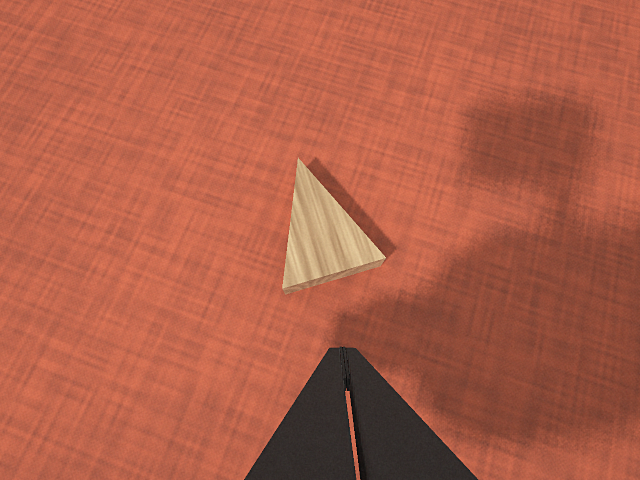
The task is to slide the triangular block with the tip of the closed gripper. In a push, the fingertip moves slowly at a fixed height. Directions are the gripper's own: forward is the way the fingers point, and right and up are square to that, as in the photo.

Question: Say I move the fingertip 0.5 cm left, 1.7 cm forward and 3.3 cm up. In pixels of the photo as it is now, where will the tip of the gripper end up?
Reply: [329, 261]

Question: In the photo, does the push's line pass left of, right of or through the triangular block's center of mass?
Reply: Through it

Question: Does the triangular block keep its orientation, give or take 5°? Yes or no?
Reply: Yes

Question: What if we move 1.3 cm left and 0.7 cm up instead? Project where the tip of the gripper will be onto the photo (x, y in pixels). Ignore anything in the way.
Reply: [309, 335]

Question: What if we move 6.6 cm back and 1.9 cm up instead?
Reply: [362, 410]
